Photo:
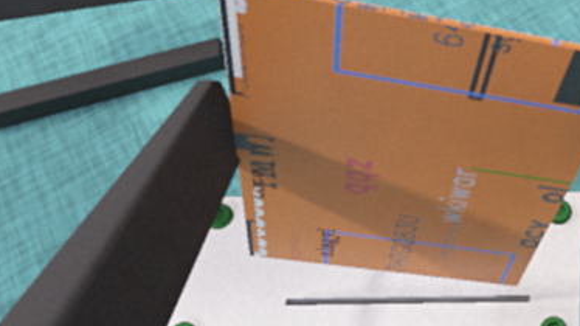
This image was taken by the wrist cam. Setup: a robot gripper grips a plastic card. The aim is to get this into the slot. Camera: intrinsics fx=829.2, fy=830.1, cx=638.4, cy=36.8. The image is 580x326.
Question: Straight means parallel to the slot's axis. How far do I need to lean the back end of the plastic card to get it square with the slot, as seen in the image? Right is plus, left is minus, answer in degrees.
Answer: -17.8°
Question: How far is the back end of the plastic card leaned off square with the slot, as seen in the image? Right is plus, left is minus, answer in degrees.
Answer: 17.8°
